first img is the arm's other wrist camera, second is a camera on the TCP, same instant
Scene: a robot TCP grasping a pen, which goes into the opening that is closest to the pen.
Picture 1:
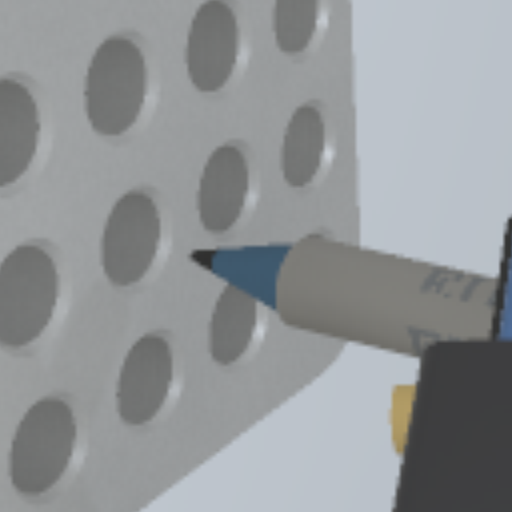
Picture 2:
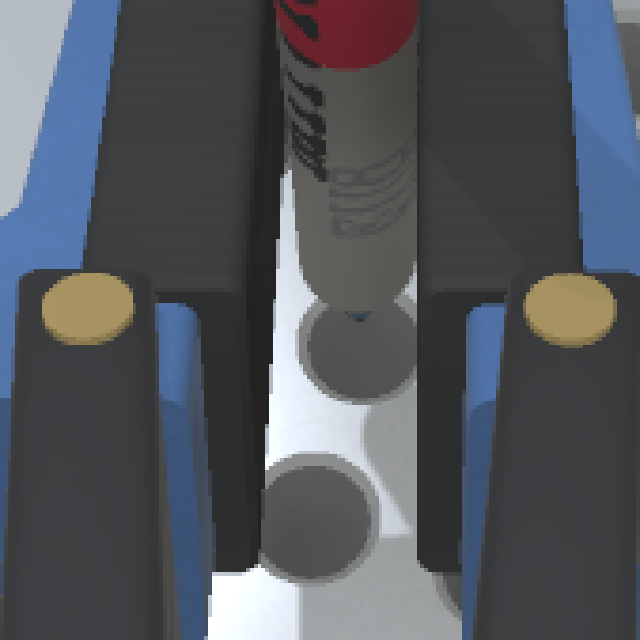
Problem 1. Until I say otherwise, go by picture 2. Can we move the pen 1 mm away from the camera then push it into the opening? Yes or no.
Yes. It's already straight, so go ahead.

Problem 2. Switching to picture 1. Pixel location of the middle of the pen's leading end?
[193, 255]

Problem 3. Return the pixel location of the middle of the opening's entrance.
[138, 240]

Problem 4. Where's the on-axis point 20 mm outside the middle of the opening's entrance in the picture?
[314, 275]

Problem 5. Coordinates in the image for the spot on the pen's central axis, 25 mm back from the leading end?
[418, 309]

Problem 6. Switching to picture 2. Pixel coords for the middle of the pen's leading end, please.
[359, 317]

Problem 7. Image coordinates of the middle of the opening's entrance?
[363, 341]

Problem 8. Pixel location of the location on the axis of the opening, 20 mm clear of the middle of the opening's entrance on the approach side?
[355, 241]

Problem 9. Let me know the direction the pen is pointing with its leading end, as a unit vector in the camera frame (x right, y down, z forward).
[-0.02, 0.48, 0.88]

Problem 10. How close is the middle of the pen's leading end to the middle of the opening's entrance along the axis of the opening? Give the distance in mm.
7 mm

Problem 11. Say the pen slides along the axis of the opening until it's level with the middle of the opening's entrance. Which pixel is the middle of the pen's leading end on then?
[362, 349]

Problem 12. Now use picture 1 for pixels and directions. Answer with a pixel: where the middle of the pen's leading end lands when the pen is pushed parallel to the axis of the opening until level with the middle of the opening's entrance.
[133, 243]
